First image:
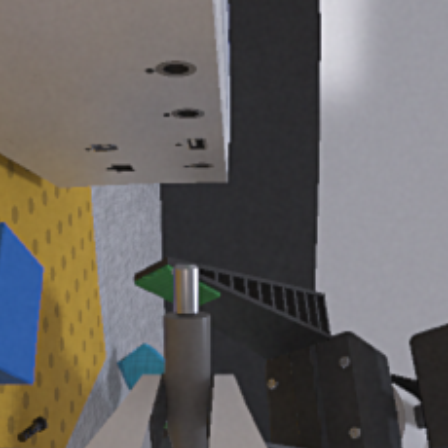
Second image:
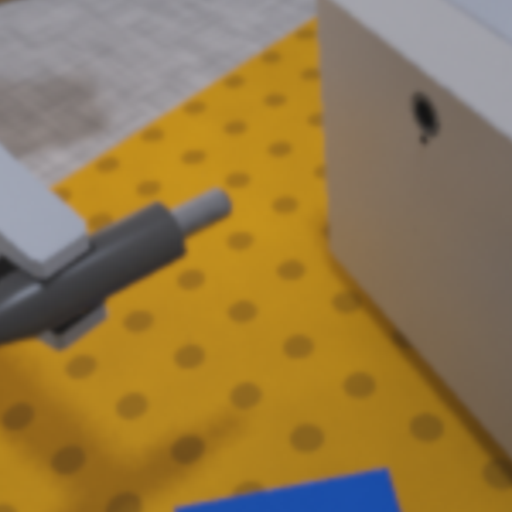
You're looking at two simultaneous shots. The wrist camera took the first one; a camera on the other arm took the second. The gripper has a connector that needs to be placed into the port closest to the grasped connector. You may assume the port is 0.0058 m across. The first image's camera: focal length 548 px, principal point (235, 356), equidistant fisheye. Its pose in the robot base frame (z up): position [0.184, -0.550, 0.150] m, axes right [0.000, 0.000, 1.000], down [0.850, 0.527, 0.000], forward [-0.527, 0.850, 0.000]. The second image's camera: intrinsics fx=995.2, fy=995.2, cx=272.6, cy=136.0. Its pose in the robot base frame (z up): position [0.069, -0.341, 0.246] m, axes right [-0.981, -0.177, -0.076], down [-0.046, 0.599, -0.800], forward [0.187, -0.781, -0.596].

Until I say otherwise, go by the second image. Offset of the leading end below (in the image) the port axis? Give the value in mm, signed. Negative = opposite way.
1.1
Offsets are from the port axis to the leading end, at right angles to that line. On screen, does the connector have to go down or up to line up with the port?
Up
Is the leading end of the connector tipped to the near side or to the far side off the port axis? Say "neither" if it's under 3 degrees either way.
Far side
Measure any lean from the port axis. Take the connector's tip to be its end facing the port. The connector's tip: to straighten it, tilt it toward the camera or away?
Toward, by 6°.
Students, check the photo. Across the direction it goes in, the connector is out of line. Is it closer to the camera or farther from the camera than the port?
Closer
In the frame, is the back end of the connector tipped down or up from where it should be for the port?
down
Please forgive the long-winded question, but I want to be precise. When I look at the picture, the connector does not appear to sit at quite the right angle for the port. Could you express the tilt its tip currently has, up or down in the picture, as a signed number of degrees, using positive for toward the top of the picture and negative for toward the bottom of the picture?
+5°
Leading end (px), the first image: (185, 264)
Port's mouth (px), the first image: (175, 69)
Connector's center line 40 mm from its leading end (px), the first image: (189, 439)
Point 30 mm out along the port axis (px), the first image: (173, 201)
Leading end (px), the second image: (225, 200)
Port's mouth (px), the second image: (425, 114)
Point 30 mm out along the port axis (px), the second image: (282, 170)
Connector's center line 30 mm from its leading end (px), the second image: (64, 284)
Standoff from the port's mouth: 42.9 mm
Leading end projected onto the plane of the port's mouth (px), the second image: (438, 115)
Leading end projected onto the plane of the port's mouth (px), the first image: (187, 75)
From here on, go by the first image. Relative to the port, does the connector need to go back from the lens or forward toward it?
Forward toward the lens, 3.9 mm.
